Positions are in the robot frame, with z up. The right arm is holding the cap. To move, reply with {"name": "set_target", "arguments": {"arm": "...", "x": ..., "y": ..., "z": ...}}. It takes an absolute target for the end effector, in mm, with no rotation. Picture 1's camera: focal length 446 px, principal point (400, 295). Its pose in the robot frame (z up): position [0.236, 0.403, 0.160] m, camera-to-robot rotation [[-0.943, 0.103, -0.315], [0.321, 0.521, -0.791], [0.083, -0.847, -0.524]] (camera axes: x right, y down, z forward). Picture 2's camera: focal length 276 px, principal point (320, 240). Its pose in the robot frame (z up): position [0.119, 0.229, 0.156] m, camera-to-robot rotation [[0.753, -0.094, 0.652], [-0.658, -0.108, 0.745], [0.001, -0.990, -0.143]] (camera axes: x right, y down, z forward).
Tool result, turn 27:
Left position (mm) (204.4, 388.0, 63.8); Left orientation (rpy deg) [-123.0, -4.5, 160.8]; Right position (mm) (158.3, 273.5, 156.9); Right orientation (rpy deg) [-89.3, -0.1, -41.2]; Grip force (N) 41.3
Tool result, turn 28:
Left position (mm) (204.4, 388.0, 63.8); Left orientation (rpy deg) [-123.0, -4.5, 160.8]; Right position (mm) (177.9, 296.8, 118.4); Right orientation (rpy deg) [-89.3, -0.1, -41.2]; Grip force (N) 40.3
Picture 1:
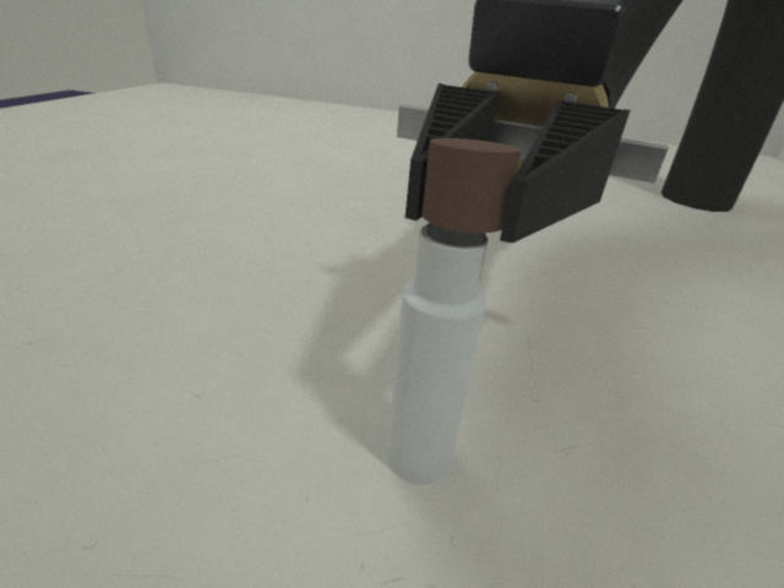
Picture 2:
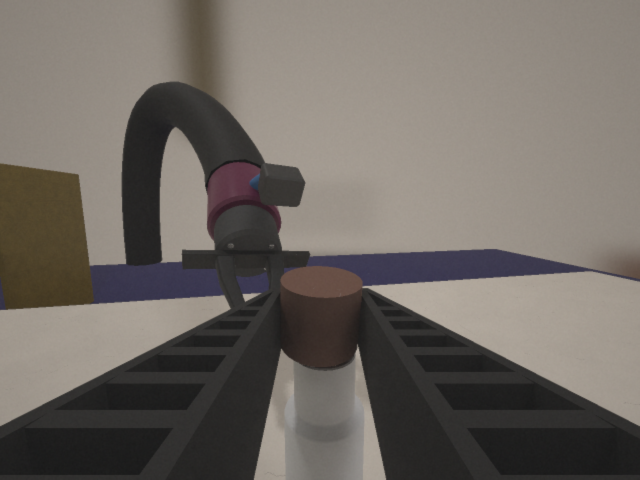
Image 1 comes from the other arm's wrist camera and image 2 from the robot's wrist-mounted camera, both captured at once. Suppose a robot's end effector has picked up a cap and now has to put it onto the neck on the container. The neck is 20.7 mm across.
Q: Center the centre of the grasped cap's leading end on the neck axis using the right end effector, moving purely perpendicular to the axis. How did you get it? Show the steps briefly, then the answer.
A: Now at (177.9, 296.8, 118.4)
Move by (2.6, 0.1, 0.0)
x: 177.9 + 2.6 = 180.5
y: 296.8 + 0.1 = 296.9
z: 118.4 + 0.0 = 118.4
=> {"name": "set_target", "arguments": {"arm": "right", "x": 180.5, "y": 296.9, "z": 118.4}}

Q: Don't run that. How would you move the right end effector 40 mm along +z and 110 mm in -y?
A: {"name": "set_target", "arguments": {"arm": "right", "x": 177.9, "y": 186.8, "z": 158.4}}

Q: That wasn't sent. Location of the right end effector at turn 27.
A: (158.3, 273.5, 156.9)
